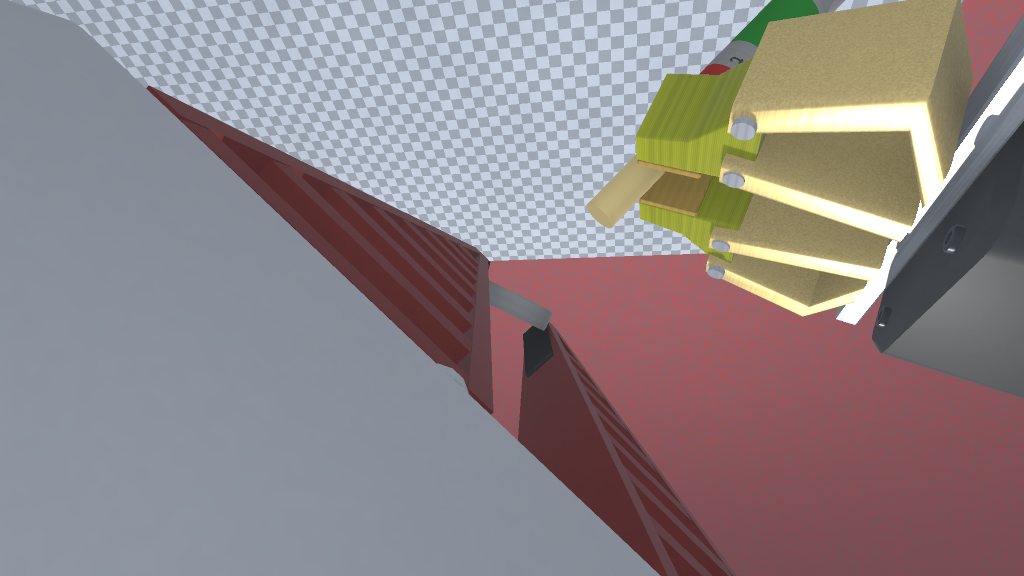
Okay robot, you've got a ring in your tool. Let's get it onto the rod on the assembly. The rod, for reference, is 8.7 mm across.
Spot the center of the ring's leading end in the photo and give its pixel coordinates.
[514, 294]
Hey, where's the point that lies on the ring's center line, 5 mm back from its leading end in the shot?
[506, 311]
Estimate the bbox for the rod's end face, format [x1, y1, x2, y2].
[586, 203, 612, 228]
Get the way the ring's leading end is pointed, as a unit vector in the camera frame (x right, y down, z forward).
[0.44, -0.90, 0.04]
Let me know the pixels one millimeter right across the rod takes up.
3.9
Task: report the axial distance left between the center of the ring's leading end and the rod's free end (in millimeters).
28.9 mm
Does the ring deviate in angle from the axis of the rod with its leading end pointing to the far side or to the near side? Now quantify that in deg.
Near side, 4°
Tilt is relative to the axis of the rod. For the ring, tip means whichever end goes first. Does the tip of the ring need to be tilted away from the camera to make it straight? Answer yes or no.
yes
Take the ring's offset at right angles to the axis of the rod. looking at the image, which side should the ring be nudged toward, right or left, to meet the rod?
right
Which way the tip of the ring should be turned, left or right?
It should be turned to the right.
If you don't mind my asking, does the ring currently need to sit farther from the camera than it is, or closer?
closer
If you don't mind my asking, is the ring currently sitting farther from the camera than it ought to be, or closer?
farther
